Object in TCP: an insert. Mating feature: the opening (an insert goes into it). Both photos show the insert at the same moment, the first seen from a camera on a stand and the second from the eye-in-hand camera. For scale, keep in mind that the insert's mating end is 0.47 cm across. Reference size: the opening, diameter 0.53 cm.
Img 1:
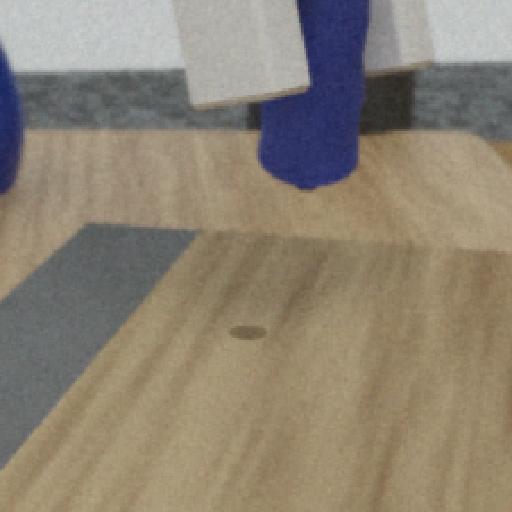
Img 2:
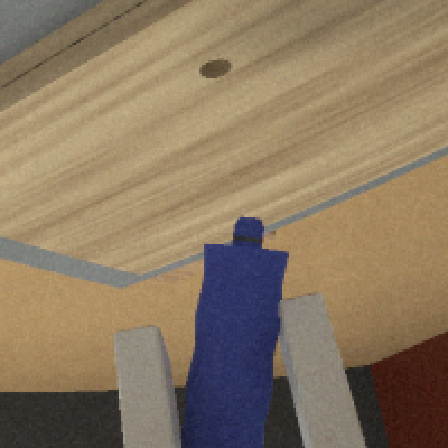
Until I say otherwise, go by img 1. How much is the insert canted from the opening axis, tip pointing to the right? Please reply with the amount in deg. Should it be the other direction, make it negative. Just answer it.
-0.8
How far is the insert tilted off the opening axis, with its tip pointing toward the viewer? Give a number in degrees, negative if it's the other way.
-24.2
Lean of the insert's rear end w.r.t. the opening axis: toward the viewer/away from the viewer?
toward
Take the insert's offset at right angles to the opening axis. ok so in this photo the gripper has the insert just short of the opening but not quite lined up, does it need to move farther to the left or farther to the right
farther to the left
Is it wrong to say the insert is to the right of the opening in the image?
No
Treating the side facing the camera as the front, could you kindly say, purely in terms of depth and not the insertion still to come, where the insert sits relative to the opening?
In front of it
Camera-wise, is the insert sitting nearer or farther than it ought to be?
nearer
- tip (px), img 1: (306, 183)
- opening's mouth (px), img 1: (248, 332)
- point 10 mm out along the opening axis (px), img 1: (249, 261)
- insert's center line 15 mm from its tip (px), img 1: (311, 89)
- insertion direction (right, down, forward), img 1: [-0.03, 0.99, 0.15]
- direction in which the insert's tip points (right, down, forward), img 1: [-0.05, 0.84, 0.54]
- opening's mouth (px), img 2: (215, 69)
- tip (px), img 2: (250, 218)
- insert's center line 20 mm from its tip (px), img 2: (234, 345)
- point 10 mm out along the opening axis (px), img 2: (228, 123)
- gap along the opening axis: 22.4 mm
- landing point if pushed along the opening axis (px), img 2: (222, 96)
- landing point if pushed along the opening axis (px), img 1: (301, 347)
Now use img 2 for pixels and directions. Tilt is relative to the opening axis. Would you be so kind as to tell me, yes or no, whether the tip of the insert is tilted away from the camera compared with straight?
No
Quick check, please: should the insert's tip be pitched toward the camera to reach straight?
No
